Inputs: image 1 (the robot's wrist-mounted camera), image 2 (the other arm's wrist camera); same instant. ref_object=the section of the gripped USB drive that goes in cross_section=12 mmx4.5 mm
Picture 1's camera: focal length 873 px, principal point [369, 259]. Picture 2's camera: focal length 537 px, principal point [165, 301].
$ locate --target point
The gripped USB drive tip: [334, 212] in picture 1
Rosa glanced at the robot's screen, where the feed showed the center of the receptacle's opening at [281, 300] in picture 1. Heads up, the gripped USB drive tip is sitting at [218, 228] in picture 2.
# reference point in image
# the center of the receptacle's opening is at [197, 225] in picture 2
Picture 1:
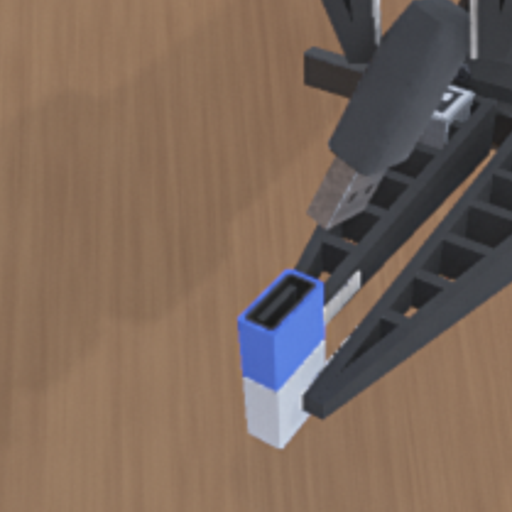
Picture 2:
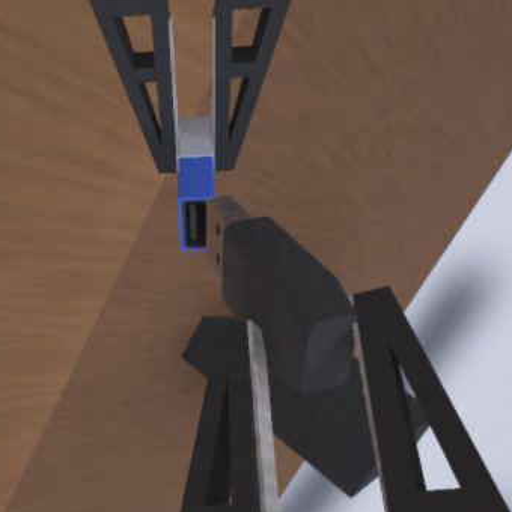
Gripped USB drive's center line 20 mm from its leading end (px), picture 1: [390, 110]
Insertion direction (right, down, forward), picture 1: [-0.03, 0.77, 0.64]
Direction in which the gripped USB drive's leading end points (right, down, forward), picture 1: [-0.44, 0.73, 0.52]
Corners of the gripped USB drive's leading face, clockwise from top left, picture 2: [206, 198], [230, 194], [229, 255], [206, 259]
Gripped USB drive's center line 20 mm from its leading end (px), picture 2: [268, 285]
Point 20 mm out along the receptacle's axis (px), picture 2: [199, 299]
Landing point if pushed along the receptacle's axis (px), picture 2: [215, 182]
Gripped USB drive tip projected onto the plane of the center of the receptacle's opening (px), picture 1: [334, 271]

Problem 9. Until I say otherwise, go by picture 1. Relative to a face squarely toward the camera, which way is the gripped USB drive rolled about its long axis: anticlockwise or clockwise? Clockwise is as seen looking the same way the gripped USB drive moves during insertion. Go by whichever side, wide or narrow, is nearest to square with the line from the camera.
Clockwise

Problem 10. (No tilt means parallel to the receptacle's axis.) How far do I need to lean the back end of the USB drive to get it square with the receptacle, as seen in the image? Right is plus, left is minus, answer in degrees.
-25°

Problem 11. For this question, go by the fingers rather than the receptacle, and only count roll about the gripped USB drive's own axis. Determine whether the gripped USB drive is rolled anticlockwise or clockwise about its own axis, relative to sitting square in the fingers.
Clockwise

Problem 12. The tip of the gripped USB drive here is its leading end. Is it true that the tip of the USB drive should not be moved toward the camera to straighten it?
Yes

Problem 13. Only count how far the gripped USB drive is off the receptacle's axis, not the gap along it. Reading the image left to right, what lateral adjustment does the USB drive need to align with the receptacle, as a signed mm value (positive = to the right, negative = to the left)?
-9.0 mm

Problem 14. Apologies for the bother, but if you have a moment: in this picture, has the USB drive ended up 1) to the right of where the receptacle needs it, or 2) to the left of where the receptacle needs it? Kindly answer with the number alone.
1

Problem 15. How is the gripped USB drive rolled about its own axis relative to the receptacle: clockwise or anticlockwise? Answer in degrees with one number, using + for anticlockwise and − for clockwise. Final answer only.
-4

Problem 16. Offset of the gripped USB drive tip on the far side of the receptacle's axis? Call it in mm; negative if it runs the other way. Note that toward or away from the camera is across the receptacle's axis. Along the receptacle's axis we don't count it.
+7.0

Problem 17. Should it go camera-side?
Yes.
